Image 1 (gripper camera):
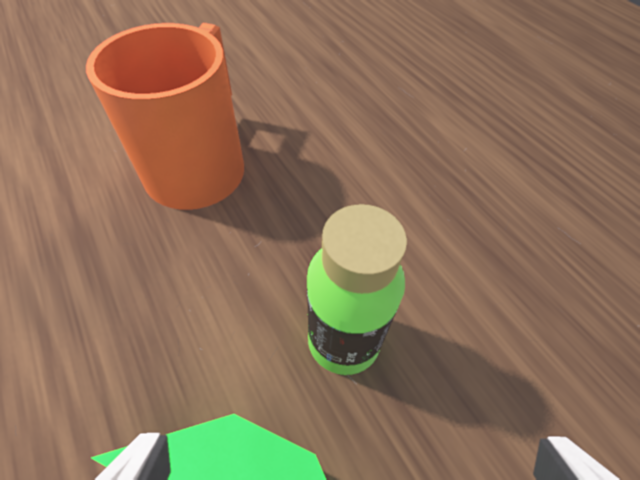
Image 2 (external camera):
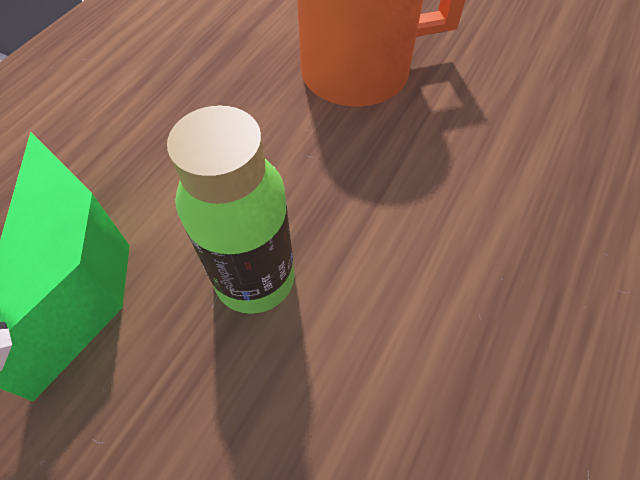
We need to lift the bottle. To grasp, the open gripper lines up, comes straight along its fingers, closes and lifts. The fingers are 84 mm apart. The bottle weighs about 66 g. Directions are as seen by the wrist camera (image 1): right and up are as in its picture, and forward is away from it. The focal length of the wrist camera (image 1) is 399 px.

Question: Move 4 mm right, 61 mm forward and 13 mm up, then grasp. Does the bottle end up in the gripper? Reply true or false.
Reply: false
